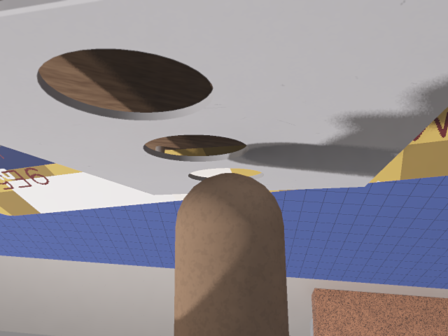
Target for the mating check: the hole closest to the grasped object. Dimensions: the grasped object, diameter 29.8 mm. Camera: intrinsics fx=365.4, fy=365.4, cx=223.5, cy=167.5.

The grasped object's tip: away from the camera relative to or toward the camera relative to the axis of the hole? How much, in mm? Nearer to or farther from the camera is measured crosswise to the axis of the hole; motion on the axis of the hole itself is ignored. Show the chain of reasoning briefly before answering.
Tip at [228, 174], hole at [196, 150]
Gap along the axis ≈ 7.2 mm
Pushed straight in, it lands at [228, 150]
Its miss has a component of 0.2 px away from the camera
Scale that way ≈ 0.88 px/mm
Offset = 0.2 / 0.88 = 0.2 mm
So: away, 0.2 mm
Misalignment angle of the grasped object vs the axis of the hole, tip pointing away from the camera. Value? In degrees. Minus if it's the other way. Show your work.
If it were straight, the grasped object would be seen about 79° from end-on
It's seen about 79° from end-on
Its rear end leans 79 - 79 = 0°
So: 0
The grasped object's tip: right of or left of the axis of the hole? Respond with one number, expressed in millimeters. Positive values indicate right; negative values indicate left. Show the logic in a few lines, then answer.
Tip at [228, 174], hole at [196, 150]
Gap along the axis ≈ 7.2 mm
Pushed straight in, it lands at [228, 150]
Its miss has a component of 32.1 px right
Scale that way ≈ 3.47 px/mm
Offset = 32.1 / 3.47 = 9.3 mm
So: 9.3
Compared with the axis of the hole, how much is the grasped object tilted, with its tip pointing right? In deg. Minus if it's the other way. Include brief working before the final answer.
Tip at [228, 174]
30 mm back along its center line: [230, 284]
If it were straight, that would be at [230, 284]
The difference has a component of 0.5 px right
At about 3.72 px/mm, that's 0.5 / 3.72 = 0.1 mm
Its rear end leans asin(0.1 / 30) = 0° that way
So: 0
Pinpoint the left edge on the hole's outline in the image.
[144, 150]
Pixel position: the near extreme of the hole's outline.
[193, 134]
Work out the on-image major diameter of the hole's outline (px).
105 px
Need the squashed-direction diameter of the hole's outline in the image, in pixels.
27 px
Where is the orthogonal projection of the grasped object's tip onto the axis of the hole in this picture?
[196, 174]
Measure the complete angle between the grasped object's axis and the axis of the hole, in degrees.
0°
